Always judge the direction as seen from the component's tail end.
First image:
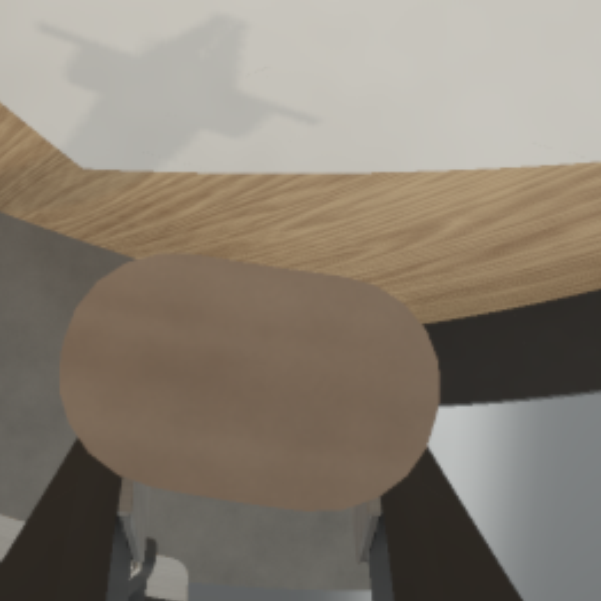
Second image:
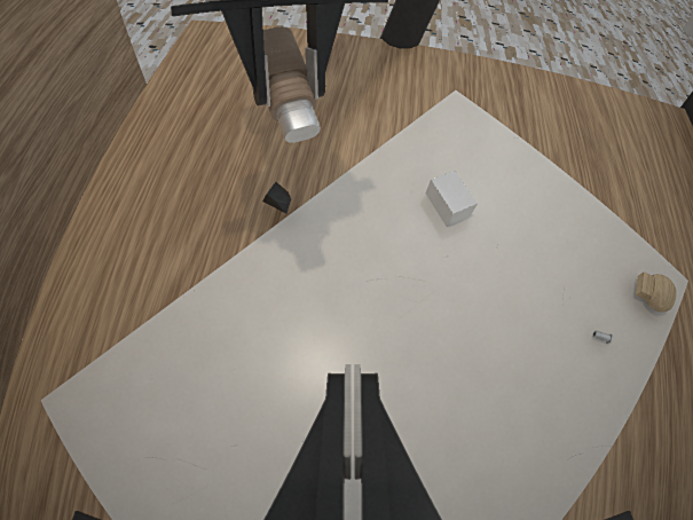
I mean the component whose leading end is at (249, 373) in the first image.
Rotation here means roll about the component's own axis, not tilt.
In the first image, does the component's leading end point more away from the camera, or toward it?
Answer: Away
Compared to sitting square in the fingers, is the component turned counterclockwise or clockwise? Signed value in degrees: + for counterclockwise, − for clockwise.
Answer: -9.1
